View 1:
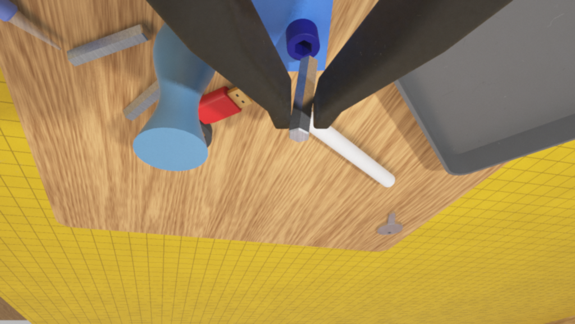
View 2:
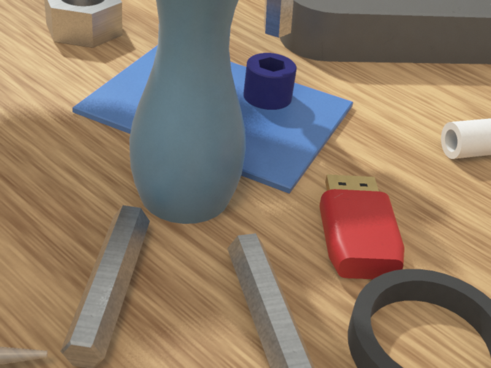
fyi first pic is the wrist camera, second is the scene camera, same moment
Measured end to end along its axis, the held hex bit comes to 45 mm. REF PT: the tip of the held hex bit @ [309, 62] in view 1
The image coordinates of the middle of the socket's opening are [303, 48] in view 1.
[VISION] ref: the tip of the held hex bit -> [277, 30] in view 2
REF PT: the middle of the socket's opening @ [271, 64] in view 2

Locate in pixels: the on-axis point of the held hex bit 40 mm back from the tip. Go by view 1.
[299, 126]
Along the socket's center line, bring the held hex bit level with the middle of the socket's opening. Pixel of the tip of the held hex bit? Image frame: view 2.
[272, 61]
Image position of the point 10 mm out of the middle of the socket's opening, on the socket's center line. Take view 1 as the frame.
[305, 61]
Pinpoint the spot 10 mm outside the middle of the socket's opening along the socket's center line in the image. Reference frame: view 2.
[275, 36]
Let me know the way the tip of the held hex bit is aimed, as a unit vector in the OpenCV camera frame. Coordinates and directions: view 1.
[0.13, -0.81, 0.58]
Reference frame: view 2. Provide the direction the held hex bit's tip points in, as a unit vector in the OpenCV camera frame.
[-0.02, 0.67, 0.74]
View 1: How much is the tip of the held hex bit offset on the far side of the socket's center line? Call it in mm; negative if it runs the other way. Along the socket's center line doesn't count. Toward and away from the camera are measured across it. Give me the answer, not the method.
-0.2
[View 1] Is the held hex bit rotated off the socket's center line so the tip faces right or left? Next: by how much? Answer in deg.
Right, 10 deg
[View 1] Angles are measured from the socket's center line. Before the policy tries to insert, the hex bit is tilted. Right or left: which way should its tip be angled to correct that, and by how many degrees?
Left, 10 degrees
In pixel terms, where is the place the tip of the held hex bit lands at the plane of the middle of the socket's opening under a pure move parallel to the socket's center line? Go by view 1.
[307, 47]
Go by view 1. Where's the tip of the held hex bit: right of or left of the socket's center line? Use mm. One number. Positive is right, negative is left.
1.8
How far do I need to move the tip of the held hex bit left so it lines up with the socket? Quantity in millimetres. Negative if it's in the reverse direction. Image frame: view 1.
1.8
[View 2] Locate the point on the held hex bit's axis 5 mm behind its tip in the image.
[277, 17]
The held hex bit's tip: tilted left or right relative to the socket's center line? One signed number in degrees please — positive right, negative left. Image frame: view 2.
3
